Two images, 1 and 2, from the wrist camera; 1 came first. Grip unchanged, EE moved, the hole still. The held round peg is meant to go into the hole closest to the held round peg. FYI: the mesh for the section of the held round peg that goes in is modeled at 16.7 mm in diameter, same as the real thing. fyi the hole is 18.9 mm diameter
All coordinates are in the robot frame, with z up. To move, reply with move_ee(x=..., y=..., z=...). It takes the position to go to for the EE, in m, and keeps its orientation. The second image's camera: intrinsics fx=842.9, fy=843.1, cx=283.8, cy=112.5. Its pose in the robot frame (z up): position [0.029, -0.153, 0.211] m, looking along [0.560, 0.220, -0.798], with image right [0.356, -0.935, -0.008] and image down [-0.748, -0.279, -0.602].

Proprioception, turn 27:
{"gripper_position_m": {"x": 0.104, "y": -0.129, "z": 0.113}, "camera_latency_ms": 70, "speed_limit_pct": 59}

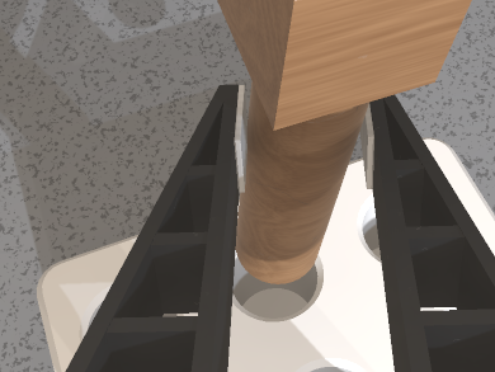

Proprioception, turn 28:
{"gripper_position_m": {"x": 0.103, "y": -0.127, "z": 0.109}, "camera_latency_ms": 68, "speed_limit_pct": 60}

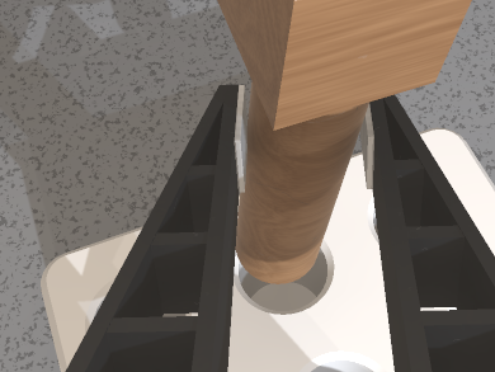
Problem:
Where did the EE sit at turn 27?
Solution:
{"x": 0.104, "y": -0.129, "z": 0.113}
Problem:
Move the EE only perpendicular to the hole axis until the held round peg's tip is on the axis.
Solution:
move_ee(x=0.104, y=-0.128, z=0.109)
